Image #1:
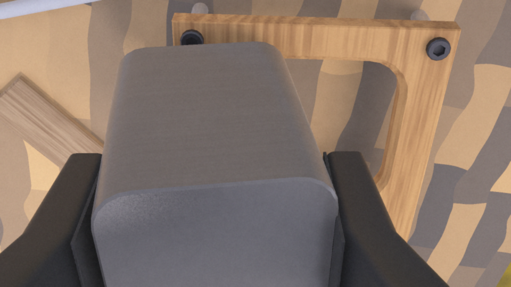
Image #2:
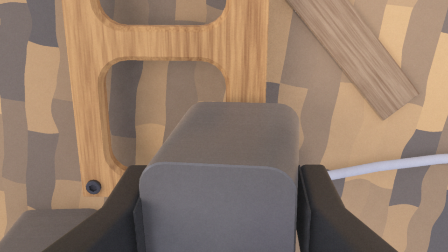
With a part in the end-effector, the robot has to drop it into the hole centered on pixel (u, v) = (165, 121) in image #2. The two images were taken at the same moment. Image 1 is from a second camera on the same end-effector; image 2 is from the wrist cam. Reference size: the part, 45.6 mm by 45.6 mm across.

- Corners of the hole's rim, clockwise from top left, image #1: (230, 59), (407, 65), (379, 199), (230, 195)

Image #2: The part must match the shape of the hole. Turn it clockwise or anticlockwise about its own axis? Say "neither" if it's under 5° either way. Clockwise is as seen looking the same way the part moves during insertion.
neither
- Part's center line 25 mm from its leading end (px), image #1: (210, 169)

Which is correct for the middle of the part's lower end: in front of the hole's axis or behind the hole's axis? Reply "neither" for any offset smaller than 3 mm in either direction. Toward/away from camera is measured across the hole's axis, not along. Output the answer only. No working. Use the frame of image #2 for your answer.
Behind

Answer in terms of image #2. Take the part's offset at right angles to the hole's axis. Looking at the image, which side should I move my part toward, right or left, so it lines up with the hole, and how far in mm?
Left, 33 mm

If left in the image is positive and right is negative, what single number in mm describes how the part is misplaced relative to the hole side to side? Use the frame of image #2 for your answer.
-33 mm
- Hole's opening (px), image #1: (311, 135)
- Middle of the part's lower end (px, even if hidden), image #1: (205, 116)
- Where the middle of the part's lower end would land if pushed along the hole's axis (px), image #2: (241, 146)
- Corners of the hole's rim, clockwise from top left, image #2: (100, 61), (226, 62), (225, 176), (109, 174)
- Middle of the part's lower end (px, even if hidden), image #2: (242, 155)
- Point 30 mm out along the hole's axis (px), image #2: (154, 149)
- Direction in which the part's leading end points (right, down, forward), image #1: [-0.13, -0.57, 0.81]
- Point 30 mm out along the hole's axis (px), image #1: (319, 197)

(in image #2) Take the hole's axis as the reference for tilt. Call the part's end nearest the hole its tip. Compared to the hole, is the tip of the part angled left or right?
Right.

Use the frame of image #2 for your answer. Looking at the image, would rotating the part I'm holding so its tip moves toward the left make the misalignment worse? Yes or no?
No
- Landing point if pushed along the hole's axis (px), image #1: (208, 101)
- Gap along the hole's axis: 0.9 cm
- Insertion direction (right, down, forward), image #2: [0.02, -0.35, 0.94]
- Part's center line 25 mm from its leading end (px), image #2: (233, 183)
